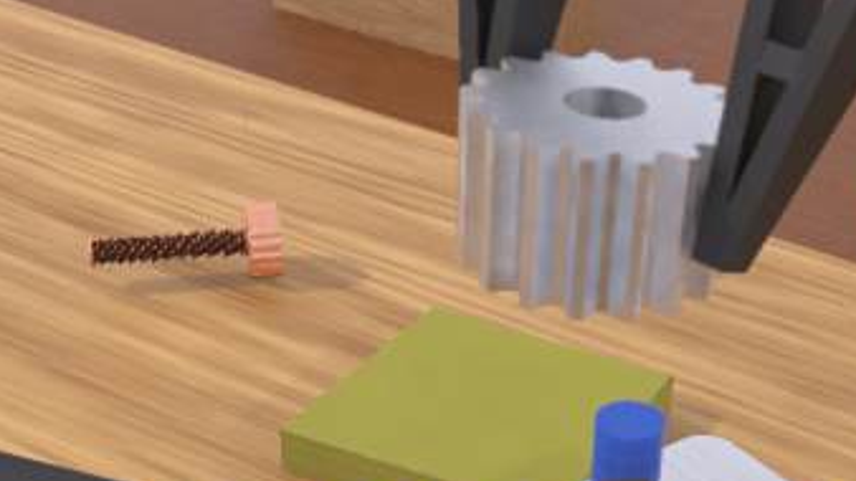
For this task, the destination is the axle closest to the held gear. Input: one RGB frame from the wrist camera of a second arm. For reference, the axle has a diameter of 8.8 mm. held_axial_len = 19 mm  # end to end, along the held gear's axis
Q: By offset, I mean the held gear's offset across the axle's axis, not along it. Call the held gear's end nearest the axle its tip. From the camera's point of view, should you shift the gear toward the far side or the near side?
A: The far side

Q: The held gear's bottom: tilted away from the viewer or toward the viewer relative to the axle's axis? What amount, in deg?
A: Away, 1.0 deg

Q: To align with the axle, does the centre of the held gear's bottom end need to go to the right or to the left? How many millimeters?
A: Right, 5.8 mm

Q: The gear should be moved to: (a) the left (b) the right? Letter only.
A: b

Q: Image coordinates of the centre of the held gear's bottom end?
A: (593, 253)

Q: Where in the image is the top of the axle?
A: (630, 419)

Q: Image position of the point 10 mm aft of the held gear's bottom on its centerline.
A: (599, 175)

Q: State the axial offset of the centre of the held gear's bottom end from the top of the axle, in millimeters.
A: 23.5 mm

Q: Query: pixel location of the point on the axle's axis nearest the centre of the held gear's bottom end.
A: (644, 252)

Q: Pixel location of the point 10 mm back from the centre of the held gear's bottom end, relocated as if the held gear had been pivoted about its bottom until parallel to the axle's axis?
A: (598, 174)

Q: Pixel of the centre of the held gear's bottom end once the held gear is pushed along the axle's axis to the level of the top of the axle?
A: (582, 422)

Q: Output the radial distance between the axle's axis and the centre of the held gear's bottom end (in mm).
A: 6.0 mm
